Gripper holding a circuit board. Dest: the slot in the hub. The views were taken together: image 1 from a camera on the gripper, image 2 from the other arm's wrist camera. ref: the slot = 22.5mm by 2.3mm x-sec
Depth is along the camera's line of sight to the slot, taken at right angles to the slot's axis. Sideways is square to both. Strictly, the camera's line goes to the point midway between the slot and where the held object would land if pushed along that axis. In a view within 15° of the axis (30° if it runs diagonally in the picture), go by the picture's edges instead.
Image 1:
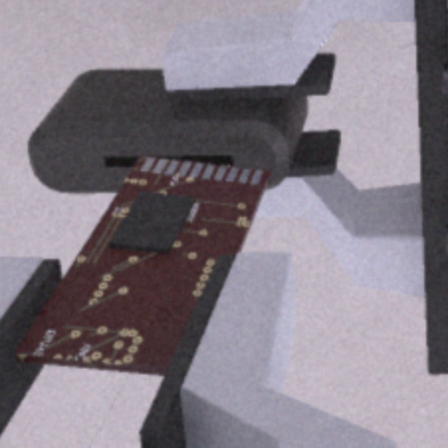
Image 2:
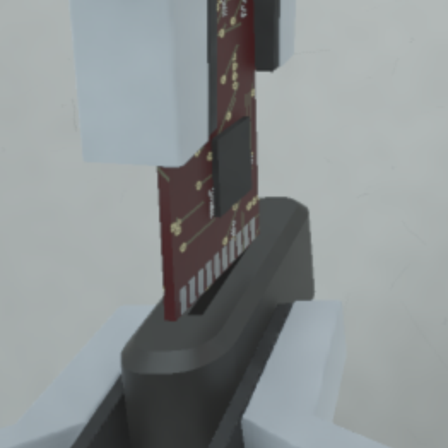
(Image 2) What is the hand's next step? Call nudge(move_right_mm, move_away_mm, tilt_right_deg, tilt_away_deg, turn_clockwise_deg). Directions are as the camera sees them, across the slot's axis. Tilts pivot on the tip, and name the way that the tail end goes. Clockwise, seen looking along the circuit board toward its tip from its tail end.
nudge(1.4, 8.1, -3, 1, -9)
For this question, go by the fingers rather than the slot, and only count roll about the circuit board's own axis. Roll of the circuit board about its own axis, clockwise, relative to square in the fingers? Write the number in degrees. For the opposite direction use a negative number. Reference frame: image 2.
9
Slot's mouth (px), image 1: [168, 161]
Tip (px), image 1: [205, 166]
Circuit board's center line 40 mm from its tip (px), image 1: [106, 361]
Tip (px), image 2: [216, 274]
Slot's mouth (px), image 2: [226, 269]
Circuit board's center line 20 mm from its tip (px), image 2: [211, 146]
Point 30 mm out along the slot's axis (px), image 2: [208, 88]
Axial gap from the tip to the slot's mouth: 4 mm
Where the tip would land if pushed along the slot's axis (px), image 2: [219, 300]
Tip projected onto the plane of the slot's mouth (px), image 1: [213, 150]
